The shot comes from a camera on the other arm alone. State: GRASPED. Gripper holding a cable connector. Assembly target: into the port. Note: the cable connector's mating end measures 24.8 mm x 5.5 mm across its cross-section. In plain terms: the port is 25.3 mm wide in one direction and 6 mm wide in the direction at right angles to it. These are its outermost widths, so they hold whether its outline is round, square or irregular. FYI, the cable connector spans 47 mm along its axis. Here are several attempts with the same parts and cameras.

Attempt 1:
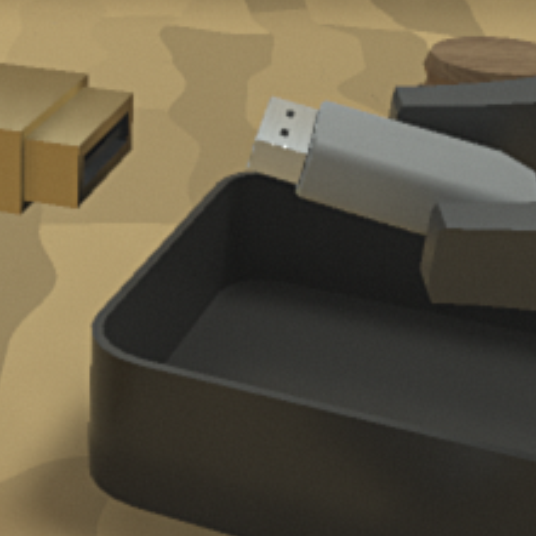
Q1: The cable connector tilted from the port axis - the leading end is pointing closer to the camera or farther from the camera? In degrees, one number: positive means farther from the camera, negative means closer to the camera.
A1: -10.0

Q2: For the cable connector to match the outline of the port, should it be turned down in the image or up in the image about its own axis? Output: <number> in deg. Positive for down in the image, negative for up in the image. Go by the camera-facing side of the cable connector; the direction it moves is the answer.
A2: 2.4

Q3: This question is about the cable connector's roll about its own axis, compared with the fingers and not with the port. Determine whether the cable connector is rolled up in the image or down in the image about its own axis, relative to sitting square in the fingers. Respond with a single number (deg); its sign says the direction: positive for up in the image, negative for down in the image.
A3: 11.0

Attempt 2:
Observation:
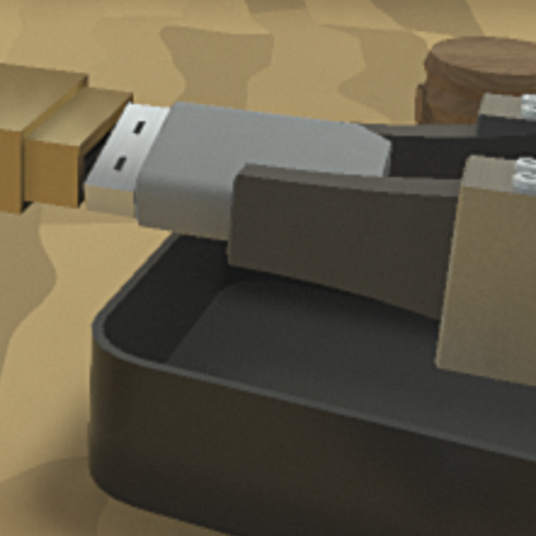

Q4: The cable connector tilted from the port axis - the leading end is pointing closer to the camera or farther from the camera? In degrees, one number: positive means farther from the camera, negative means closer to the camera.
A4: -0.7

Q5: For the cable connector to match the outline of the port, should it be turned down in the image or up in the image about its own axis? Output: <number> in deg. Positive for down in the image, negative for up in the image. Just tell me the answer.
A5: -15.3

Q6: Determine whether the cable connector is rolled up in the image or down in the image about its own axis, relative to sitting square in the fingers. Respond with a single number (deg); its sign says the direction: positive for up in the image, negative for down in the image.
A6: -21.1

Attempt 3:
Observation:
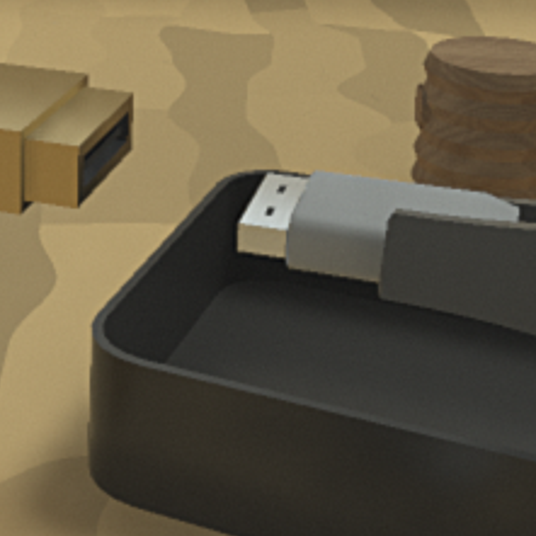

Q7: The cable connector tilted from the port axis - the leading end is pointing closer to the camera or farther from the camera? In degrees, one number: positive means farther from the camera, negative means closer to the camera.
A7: -0.4

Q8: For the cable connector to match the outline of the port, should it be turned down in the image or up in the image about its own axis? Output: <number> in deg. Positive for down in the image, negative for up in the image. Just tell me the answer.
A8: -0.7

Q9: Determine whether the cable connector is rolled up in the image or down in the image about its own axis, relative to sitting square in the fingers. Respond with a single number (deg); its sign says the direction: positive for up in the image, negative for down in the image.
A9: -16.1

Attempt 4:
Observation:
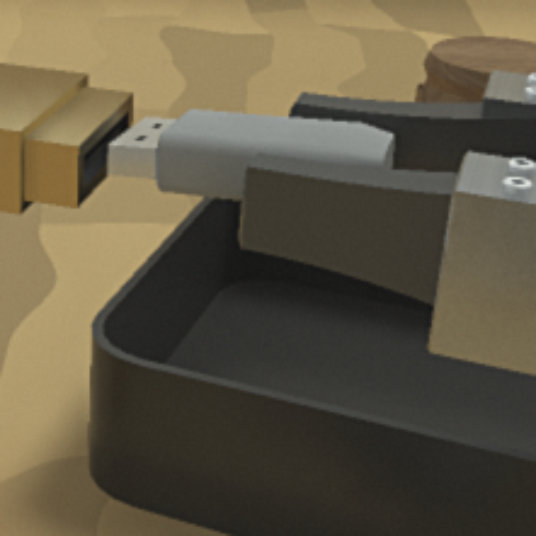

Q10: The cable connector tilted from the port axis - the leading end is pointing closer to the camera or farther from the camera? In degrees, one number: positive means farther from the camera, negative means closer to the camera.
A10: -1.0

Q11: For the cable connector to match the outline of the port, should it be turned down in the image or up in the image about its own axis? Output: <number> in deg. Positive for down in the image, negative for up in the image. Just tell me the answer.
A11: 7.2

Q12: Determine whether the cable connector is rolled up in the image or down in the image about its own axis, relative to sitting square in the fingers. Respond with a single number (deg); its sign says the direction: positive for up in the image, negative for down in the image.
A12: 7.1

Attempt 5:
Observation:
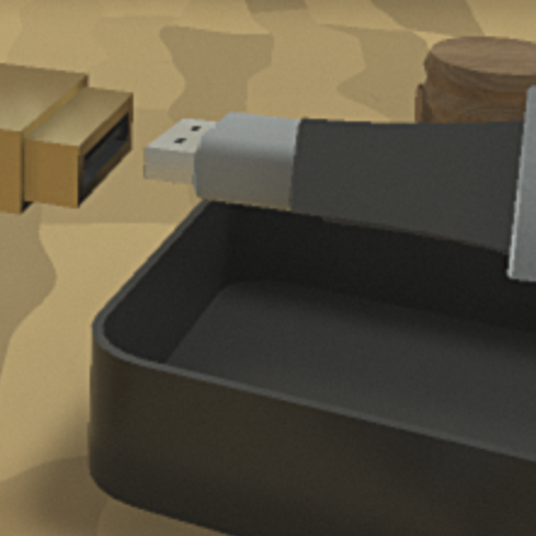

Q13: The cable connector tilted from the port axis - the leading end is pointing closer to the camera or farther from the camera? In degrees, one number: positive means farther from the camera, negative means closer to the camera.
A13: -0.2

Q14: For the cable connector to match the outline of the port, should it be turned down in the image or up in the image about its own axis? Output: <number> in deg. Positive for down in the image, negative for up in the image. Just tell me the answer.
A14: 7.3

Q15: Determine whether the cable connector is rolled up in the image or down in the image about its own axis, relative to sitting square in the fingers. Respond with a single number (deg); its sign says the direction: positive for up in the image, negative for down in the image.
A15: -17.6

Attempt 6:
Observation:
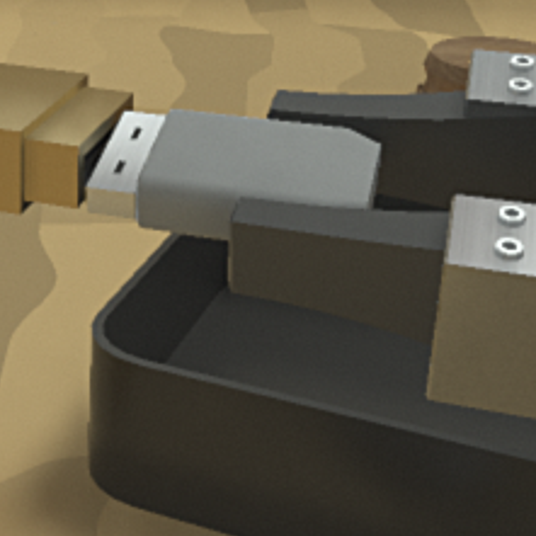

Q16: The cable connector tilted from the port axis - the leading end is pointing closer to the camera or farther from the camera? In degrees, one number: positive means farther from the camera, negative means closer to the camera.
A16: -2.4

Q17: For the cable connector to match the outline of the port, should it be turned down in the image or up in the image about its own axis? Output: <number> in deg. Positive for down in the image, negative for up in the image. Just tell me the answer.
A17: -13.4

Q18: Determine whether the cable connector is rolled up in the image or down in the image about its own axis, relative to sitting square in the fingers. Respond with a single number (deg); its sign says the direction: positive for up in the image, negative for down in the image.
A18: 0.0
